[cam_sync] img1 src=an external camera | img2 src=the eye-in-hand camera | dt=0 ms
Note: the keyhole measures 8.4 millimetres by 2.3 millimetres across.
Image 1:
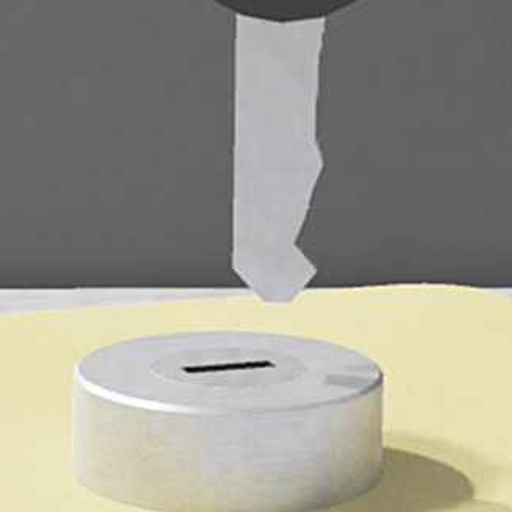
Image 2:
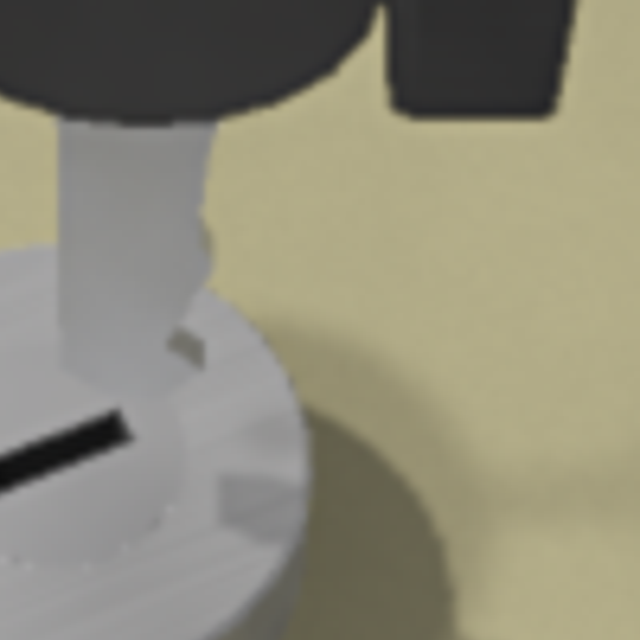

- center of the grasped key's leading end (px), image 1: (277, 300)
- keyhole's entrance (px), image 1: (228, 367)
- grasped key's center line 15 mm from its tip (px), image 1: (280, 133)
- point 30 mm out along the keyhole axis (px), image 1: (233, 31)
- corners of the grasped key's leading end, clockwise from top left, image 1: (265, 297), (292, 298), (290, 303), (263, 302)
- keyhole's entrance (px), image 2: (56, 452)
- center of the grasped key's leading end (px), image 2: (136, 385)
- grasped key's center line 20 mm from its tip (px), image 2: (140, 164)
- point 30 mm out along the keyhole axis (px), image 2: (50, 124)
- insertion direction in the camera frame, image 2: [-0.01, 0.61, 0.79]
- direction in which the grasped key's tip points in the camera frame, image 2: [-0.01, 0.61, 0.79]
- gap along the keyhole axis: 6.1 mm
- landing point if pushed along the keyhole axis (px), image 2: (135, 444)
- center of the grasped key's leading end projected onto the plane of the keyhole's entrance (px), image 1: (276, 367)
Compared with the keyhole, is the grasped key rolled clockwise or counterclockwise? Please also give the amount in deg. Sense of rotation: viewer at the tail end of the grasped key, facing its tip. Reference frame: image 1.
26° clockwise
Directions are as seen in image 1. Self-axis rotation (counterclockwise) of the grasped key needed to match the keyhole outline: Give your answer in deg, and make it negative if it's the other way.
26
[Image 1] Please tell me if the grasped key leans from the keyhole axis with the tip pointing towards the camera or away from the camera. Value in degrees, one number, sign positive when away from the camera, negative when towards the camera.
0
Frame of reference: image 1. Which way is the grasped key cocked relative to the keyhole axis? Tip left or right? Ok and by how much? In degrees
0°
